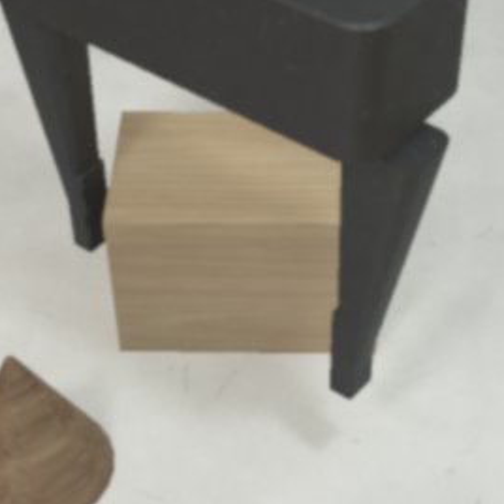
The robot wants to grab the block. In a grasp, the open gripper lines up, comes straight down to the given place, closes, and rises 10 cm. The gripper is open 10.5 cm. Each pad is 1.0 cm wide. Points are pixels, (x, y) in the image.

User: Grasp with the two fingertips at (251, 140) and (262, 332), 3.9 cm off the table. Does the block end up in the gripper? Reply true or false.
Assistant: true
